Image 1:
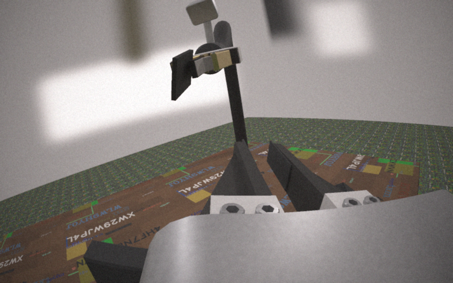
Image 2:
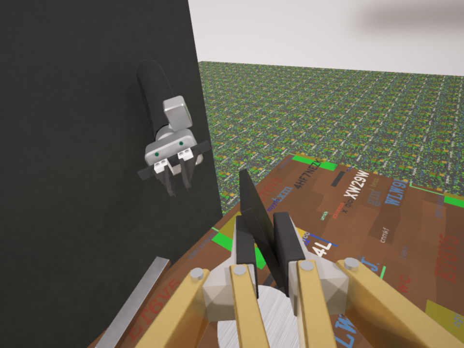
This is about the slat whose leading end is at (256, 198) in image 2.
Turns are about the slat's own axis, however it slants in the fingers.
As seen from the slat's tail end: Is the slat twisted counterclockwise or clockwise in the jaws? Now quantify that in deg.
Counterclockwise, 20°
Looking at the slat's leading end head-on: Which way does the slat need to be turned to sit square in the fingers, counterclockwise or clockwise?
Counterclockwise
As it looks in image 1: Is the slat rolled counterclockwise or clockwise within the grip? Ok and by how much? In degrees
Clockwise, 20°
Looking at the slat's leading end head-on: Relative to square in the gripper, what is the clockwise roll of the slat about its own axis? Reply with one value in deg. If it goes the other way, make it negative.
20
